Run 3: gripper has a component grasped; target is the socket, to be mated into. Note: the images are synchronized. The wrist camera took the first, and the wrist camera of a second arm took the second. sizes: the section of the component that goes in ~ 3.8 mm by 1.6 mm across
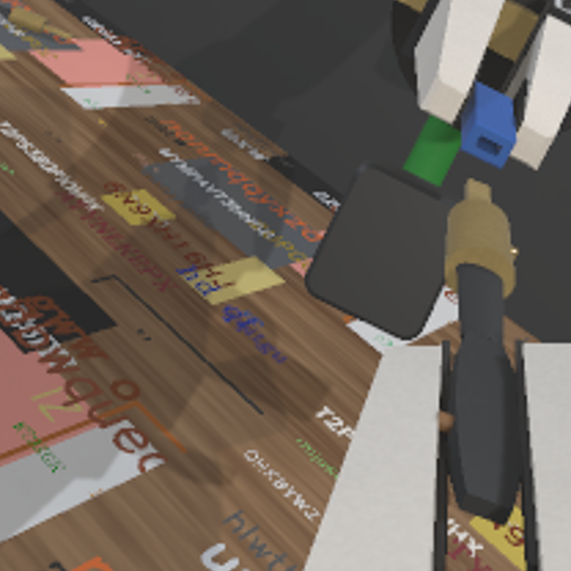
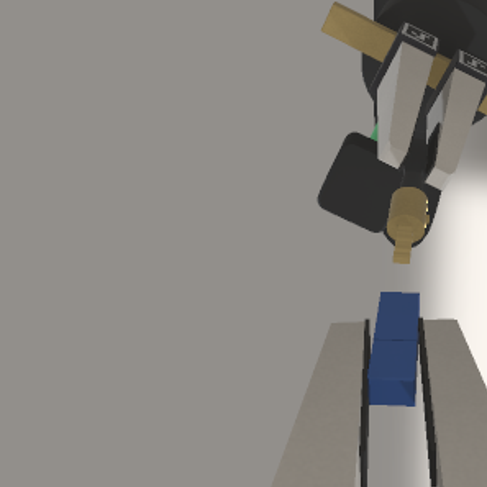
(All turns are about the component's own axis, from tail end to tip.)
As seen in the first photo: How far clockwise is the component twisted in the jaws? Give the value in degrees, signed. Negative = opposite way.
24
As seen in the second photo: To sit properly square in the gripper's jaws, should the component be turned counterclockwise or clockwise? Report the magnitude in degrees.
clockwise, 24 degrees
